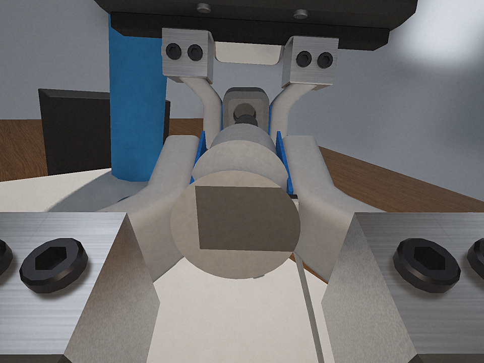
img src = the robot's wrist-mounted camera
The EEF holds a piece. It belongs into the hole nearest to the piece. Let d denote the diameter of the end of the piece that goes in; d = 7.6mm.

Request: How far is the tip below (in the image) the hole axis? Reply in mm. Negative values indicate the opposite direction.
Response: -0.1

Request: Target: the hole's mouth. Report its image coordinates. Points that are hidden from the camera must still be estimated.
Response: [244, 115]

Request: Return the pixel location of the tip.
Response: [246, 125]

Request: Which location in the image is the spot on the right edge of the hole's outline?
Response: [256, 115]

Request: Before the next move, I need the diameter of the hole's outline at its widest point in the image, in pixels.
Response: 23 px

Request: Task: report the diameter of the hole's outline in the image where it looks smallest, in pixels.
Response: 23 px

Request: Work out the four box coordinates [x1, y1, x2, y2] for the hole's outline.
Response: [233, 103, 255, 126]

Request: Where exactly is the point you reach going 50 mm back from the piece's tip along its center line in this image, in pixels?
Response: [238, 201]

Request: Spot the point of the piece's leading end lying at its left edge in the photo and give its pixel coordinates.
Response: [234, 125]

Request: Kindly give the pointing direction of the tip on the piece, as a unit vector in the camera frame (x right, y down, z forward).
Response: [0.04, -0.42, 0.90]

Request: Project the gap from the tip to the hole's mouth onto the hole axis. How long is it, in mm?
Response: Can't tell exactly from nearly end-on: about 14 to 26 mm. A look from the side would help.

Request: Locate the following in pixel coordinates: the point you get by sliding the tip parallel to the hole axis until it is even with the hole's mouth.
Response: [245, 114]

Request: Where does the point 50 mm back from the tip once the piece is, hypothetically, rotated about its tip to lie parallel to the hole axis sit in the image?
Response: [251, 201]

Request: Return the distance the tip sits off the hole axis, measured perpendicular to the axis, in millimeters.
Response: 0.3 mm
